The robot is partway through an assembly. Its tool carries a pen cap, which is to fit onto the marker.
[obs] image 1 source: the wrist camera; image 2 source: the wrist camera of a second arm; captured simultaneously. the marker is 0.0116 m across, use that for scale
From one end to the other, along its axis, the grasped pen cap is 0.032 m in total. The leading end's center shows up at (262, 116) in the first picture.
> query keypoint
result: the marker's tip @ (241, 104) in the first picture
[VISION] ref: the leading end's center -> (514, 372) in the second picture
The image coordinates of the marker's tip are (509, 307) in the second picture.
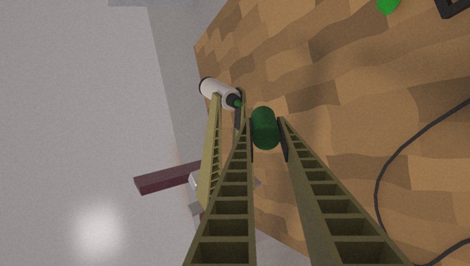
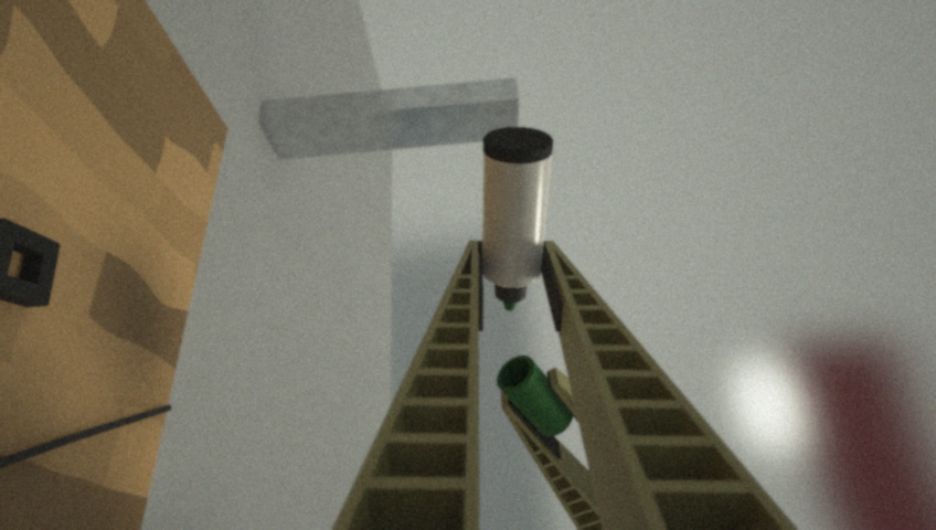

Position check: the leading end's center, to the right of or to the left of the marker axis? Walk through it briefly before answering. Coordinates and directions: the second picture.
Leading end at (514, 372), marker at (509, 307)
Gap along the axis ≈ 33.2 mm
Pushed straight on, it lands at (519, 303)
Its miss has a component of 9.5 px right
Scale that way ≈ 2.9 px/mm
Offset = 9.5 / 2.9 = 3.3 mm
So: right

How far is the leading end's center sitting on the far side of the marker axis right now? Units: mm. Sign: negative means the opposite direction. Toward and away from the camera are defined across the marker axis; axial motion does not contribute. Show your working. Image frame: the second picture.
The second picture: leading end at (514, 372), marker at (509, 307)
The first picture: leading end at (262, 116), marker at (241, 104)
Let g be the gap along the axis, d the offset away from the second picture's camera, and s the offset to the right in the second picture
s ≈ 3.3 mm
In the second picture it looks 24.7 mm out along the axis: 0.79 g - 0.61 d + 0.01 s = 24.7
In the first picture it looks 0.2 mm across the axis (down is positive): -0.75 d + 0.67 s = 0.2
Solving: g = 33.3 mm, d = 2.7 mm
So: +2.7

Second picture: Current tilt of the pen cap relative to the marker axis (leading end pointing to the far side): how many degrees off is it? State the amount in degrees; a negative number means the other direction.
-6

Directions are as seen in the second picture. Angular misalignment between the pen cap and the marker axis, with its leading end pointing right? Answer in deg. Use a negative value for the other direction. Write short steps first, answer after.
Leading end at (514, 372)
30 mm back along its center line: (552, 415)
If it were straight, that would be at (511, 425)
The difference has a component of 40.4 px right
At about 2.45 px/mm, that's 40.4 / 2.45 = 16.5 mm
Its rear end leans asin(16.5 / 30) = 33° that way, so its leading end points left
So: -33
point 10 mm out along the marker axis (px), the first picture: (248, 108)
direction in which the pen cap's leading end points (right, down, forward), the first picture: [0.03, -0.44, 0.90]
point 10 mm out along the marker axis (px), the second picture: (508, 330)
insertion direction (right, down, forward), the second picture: [0.00, -0.84, -0.55]
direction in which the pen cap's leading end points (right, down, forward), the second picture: [-0.56, -0.68, -0.47]
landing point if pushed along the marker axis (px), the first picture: (237, 102)
